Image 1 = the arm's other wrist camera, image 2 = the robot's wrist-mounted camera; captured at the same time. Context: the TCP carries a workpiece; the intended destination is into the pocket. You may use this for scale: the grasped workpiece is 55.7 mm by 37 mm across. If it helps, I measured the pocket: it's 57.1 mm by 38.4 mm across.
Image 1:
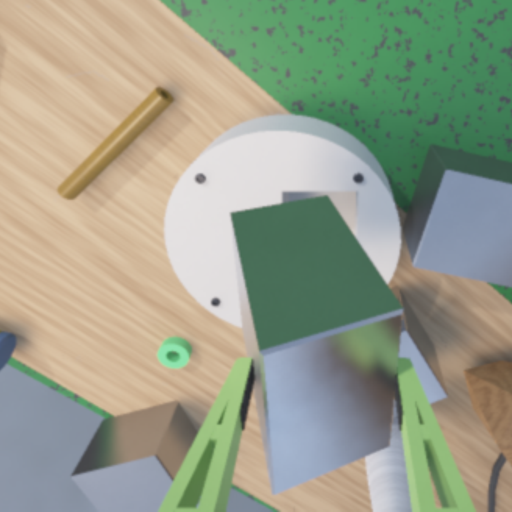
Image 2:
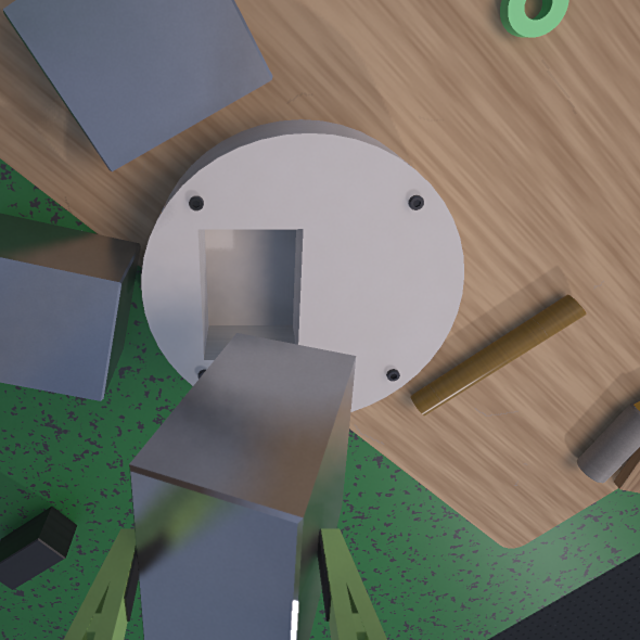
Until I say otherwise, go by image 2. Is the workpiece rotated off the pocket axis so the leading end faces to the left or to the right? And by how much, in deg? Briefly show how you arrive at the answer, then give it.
Leading end at (291, 419)
50 mm back along its center line: (232, 549)
If it were straight, that would be at (307, 573)
The difference has a component of 74.4 px to the left
At about 4.34 px/mm, that's 74.4 / 4.34 = 17.1 mm
Its tail end leans asin(17.1 / 50) = 20° that way, so its leading end points to the right
Final answer: Right, 20°
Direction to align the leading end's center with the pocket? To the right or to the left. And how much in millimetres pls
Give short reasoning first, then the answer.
Leading end at (291, 419), pocket at (250, 298)
Gap along the axis ≈ 45.0 mm
Pushed straight in, it lands at (282, 340)
Its miss has a component of 29.3 px to the right
Scale that way ≈ 2.54 px/mm
Offset = 29.3 / 2.54 = 11.5 mm
Final answer: Left, 11.5 mm
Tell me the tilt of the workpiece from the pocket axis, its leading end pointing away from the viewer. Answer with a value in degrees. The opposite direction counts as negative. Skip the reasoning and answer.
6
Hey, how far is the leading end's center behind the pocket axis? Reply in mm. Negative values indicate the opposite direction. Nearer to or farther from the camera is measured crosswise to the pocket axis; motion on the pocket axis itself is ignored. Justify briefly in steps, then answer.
Image 2: leading end at (291, 419), pocket at (250, 298)
Image 1: leading end at (283, 262), pocket at (320, 240)
Let g be the gap along the axis, d the offset away from image 2's camera, and s the offset to the right in image 2
s ≈ 11.6 mm
In image 2 it looks 38.7 mm out along the axis: 0.48 g + 0.87 d - 0.05 s = 38.7
In image 1 it looks 9.3 mm out along the axis: 0.55 g - 0.83 d + 0.12 s = 9.3
Solving: g = 45.0 mm, d = 20.3 mm
Final answer: 20.3
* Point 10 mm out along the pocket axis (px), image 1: (319, 251)
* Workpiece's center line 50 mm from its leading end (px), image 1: (322, 370)
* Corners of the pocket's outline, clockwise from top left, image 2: (197, 229), (303, 229), (297, 359), (203, 359)
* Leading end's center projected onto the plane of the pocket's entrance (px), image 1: (294, 207)
